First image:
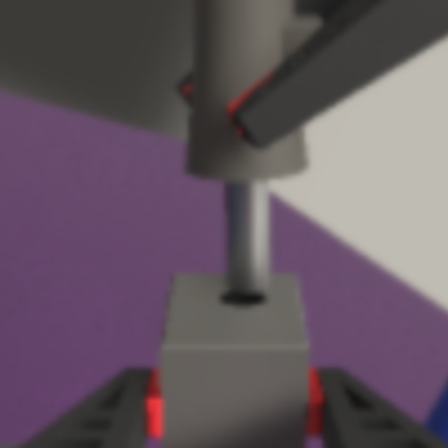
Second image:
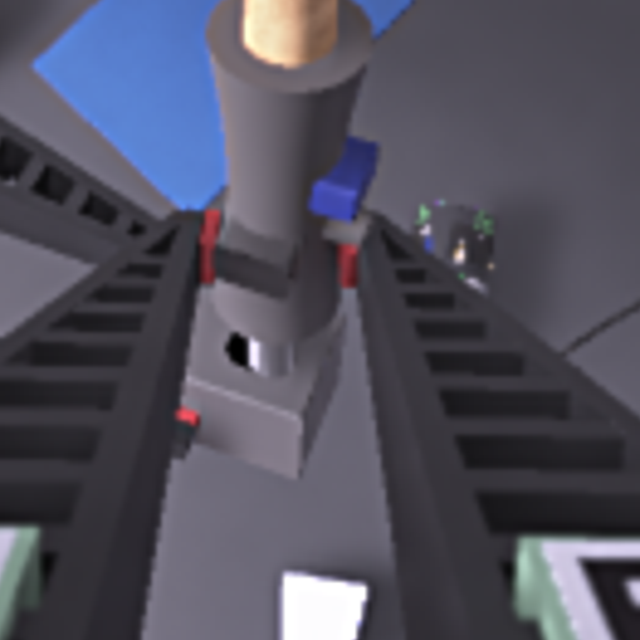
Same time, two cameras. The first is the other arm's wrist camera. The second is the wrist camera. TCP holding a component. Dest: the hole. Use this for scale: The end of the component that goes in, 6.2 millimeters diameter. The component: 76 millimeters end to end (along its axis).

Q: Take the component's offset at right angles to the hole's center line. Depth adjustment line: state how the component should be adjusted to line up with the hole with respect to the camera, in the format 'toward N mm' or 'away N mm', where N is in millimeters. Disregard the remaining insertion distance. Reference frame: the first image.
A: toward 4.1 mm

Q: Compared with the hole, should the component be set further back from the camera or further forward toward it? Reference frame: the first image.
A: Further forward
